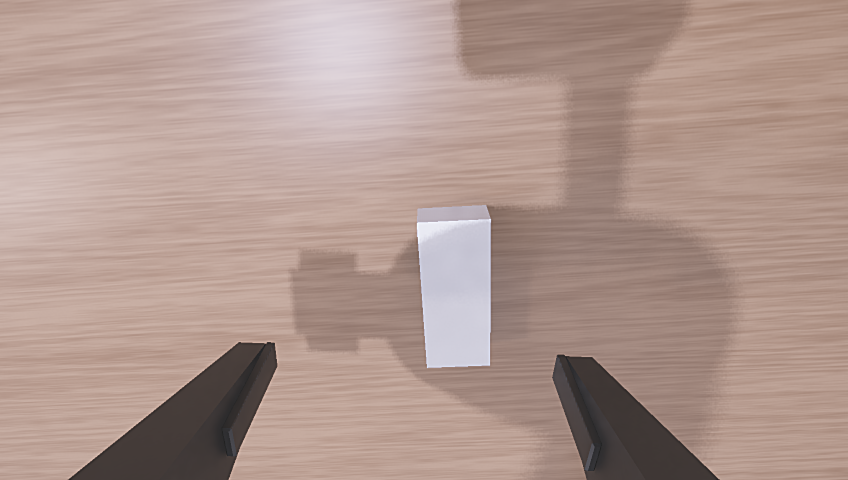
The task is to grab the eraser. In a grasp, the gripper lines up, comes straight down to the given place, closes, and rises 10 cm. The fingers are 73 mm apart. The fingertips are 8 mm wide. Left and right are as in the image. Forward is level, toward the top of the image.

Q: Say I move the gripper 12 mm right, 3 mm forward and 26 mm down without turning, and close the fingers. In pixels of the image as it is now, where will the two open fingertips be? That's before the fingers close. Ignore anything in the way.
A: [339, 291] and [572, 301]

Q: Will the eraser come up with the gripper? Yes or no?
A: Yes

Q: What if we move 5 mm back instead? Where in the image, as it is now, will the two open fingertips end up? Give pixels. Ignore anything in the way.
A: [279, 367] and [551, 378]

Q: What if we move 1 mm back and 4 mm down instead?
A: [281, 346] and [550, 358]
